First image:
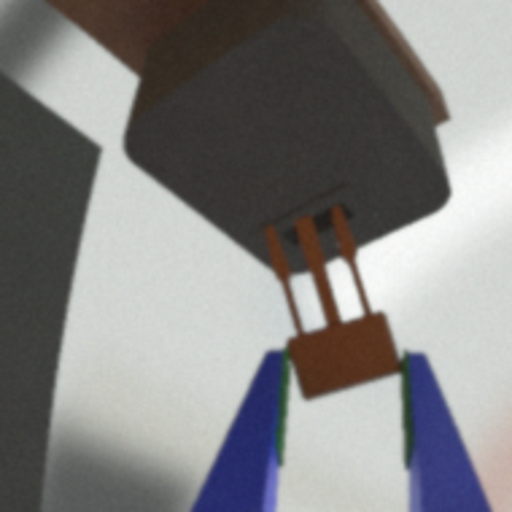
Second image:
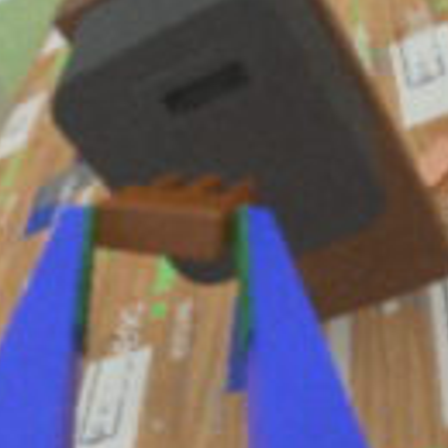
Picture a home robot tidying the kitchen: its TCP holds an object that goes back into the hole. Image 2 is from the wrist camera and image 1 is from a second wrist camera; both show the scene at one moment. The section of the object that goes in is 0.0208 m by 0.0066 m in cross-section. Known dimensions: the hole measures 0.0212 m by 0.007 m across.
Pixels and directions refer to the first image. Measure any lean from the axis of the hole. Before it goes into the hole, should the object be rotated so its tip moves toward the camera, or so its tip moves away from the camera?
It should be rotated so its tip moves away from the camera.
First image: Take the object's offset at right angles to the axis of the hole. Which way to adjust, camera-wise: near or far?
Far.
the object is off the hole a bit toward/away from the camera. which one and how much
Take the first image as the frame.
toward, 17.4 mm
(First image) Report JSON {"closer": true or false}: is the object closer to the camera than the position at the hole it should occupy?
{"closer": true}
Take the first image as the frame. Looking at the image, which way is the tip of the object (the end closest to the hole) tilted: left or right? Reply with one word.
left
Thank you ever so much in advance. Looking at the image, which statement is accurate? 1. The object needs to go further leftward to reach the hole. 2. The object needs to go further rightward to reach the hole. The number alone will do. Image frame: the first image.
2
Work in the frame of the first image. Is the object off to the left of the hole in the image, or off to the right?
It's off to the left.
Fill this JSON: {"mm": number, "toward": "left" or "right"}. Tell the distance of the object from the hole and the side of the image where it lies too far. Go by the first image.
{"mm": 3.7, "toward": "left"}
